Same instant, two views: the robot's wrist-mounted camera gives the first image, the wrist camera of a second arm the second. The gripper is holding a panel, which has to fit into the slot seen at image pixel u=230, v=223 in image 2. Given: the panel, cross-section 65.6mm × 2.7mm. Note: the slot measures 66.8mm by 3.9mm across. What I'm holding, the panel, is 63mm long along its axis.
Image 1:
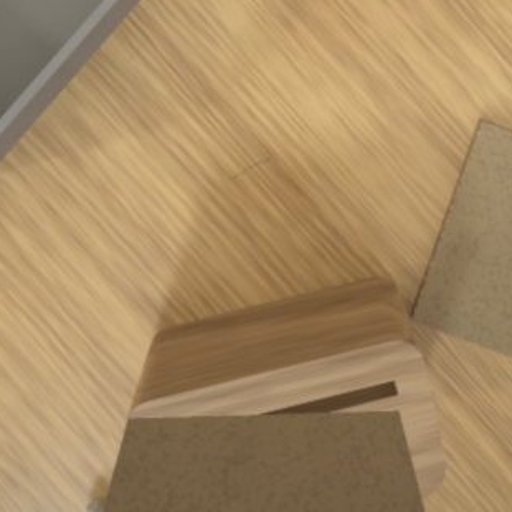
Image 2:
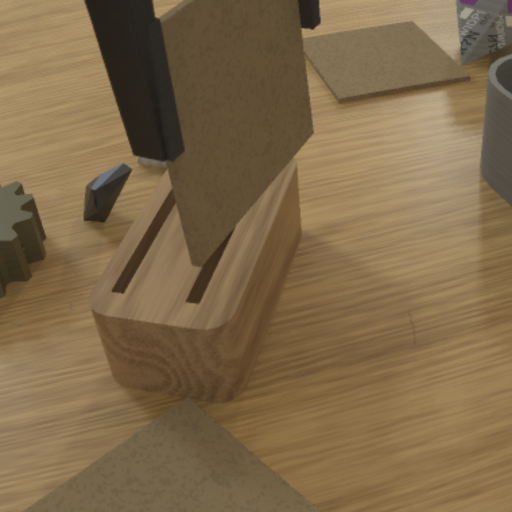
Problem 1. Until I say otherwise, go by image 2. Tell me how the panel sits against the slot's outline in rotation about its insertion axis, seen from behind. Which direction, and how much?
Clockwise, 13 degrees
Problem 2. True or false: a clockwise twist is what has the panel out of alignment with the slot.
True
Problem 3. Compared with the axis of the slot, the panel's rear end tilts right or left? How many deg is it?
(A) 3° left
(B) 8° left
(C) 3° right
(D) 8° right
A
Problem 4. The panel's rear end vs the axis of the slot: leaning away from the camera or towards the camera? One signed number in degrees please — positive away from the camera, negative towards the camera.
1
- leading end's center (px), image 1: (265, 419)
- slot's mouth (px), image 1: (273, 418)
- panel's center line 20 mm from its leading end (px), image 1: (264, 505)
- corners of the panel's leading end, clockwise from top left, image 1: (128, 417), (398, 409), (397, 420), (128, 428)
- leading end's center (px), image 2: (258, 192)
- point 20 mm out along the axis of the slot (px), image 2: (222, 165)
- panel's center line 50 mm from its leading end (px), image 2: (230, 24)
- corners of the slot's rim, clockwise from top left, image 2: (255, 158), (267, 159), (199, 304), (185, 302)
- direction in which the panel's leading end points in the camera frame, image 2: [0.12, 0.76, 0.64]
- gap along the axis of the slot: 11.7 mm
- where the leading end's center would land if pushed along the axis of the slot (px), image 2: (262, 226)
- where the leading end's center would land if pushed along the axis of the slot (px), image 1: (265, 382)
